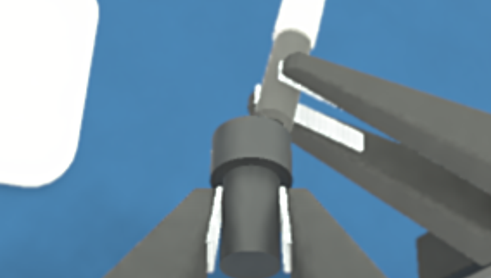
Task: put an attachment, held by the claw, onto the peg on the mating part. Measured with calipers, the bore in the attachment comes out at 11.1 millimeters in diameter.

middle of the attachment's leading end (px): (251, 140)
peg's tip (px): (271, 127)
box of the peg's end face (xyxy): [257, 117, 285, 137]
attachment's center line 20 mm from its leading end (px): (250, 211)
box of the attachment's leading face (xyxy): [212, 114, 291, 164]
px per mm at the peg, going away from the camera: 2.7
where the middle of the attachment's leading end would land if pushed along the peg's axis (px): (257, 121)
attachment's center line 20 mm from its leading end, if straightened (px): (233, 206)
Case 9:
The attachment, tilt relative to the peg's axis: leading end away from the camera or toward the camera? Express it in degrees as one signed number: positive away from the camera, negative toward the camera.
-1
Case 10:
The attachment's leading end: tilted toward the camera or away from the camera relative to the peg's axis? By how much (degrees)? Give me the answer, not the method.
toward, 1°
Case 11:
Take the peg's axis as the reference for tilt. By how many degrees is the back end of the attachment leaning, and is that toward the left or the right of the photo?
11°, toward the right.
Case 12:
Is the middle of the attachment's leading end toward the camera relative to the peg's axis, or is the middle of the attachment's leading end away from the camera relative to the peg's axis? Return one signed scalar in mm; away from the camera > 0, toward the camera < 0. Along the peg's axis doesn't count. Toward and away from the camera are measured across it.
-1
